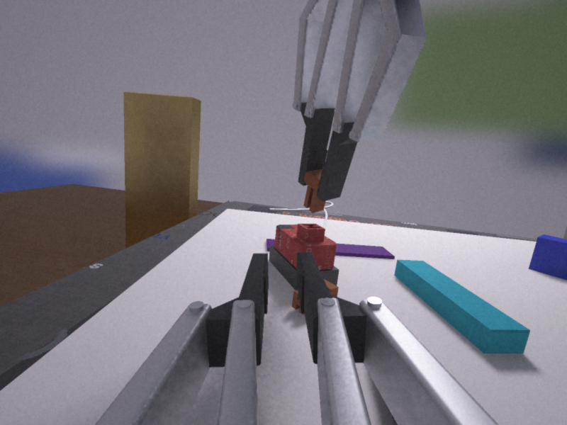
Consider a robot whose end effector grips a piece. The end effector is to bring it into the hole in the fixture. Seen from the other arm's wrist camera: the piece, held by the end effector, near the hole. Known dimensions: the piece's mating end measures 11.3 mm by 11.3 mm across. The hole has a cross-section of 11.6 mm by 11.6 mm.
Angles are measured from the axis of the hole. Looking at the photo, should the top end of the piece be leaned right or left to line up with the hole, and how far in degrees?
Left, 4.8°

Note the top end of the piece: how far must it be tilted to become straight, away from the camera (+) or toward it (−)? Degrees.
20.9°

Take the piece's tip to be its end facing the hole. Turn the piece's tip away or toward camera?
toward
